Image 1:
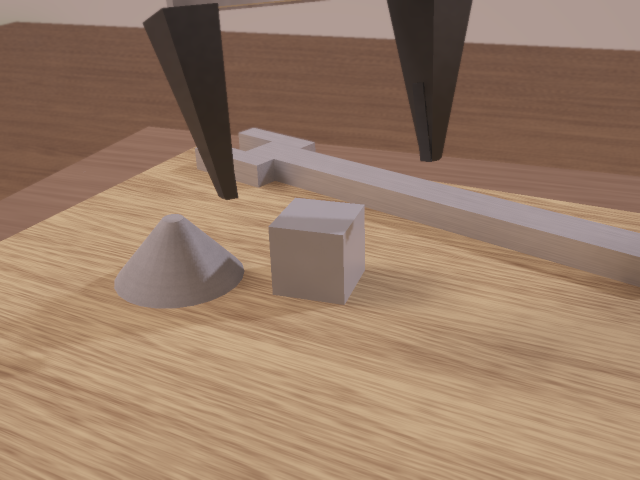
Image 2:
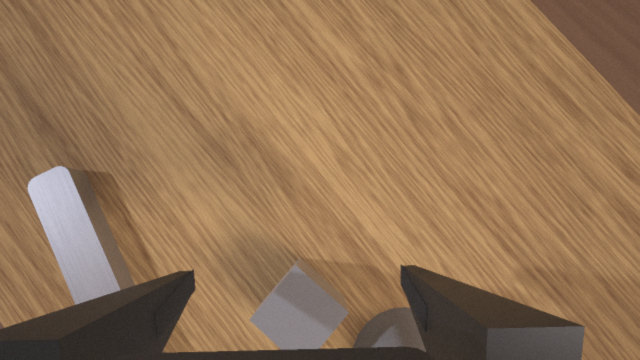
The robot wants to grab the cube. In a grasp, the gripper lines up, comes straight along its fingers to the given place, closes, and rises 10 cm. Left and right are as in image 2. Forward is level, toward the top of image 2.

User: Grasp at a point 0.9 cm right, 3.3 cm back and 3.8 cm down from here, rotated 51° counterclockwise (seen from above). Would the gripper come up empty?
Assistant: No
